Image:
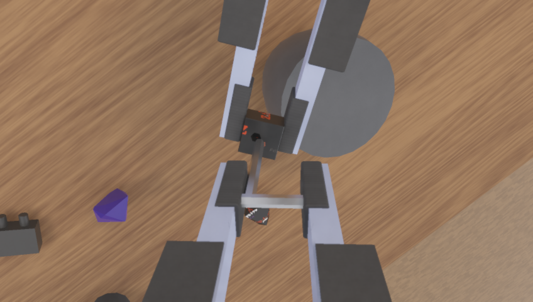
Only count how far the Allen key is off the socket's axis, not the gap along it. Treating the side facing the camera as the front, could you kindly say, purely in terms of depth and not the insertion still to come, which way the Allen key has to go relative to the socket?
Toward the front
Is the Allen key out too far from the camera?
Yes
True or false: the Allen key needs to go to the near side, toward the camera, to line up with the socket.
True
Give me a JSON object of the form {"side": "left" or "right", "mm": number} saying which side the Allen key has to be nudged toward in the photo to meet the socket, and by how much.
{"side": "left", "mm": 3}
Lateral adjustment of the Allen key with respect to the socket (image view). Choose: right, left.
Left
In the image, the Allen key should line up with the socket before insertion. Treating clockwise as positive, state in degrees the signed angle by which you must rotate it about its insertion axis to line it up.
+14°
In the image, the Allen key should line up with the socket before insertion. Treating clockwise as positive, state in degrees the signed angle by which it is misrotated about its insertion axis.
-14°
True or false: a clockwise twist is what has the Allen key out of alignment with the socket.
False
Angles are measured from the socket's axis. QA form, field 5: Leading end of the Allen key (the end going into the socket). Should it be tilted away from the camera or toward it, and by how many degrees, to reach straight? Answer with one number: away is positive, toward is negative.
-2°
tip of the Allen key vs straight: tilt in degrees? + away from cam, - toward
+2°
